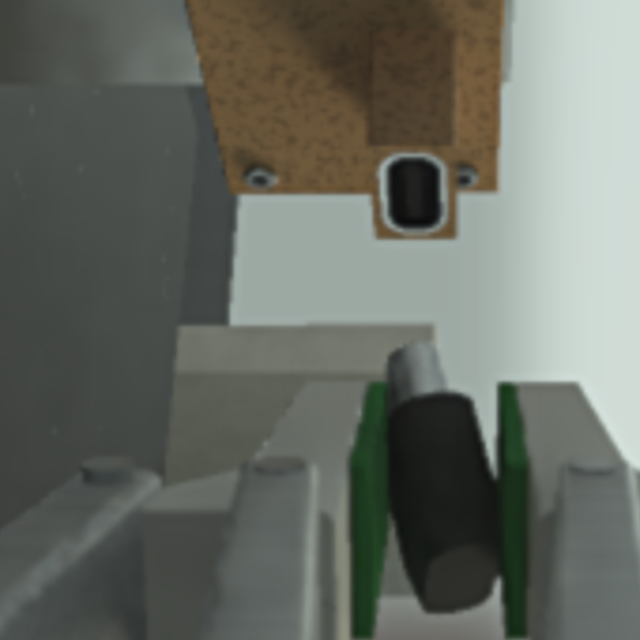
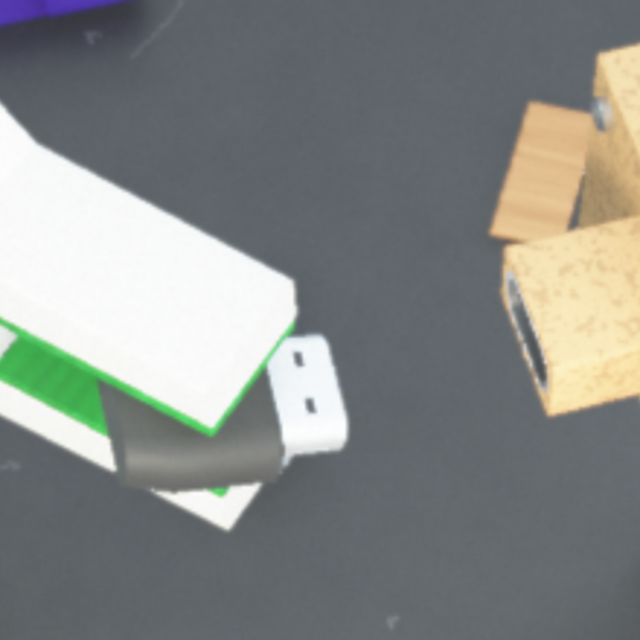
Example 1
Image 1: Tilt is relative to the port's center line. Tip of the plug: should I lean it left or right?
Right.
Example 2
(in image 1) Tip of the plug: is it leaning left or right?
Left.
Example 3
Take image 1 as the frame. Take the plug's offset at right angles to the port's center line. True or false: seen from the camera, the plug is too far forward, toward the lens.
False
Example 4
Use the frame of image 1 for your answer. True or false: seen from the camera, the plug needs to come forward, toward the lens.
True
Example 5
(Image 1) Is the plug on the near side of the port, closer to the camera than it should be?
No
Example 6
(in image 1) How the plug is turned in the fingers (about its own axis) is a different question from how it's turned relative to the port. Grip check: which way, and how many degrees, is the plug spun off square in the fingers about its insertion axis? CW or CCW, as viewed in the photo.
CW 6°
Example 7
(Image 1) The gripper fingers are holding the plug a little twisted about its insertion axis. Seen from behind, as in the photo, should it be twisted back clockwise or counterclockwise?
Counterclockwise
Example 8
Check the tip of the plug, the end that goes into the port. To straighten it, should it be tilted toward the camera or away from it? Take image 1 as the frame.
Toward the camera
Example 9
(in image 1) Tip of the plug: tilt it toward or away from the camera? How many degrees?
Toward, 2°
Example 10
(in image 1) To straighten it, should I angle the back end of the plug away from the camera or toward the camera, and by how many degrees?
Away from the camera, 2 degrees
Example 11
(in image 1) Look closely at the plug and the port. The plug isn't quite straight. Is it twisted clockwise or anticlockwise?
clockwise
